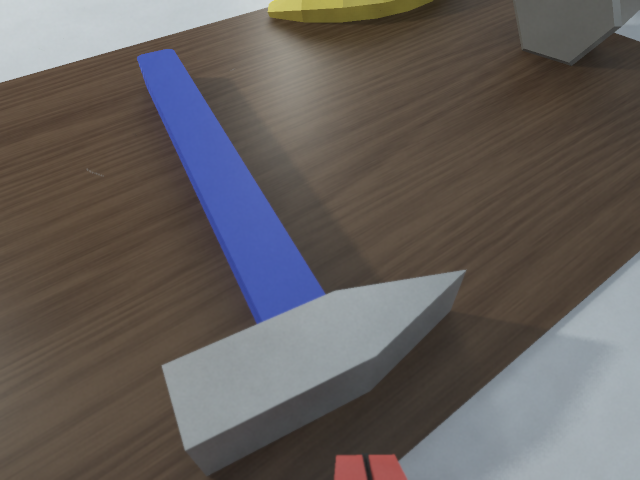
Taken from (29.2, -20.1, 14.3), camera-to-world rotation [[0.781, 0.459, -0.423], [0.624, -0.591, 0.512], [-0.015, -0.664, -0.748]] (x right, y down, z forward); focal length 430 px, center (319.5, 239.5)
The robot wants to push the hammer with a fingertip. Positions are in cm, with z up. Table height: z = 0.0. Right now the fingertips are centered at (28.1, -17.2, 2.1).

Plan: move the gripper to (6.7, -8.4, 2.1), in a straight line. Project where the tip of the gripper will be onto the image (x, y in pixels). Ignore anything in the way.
(144, 80)

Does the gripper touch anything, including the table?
Yes

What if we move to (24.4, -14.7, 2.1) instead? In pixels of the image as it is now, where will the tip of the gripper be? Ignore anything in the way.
(313, 322)

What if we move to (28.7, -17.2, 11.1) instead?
(470, 263)

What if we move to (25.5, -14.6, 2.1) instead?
(344, 340)

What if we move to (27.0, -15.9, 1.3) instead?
(355, 411)
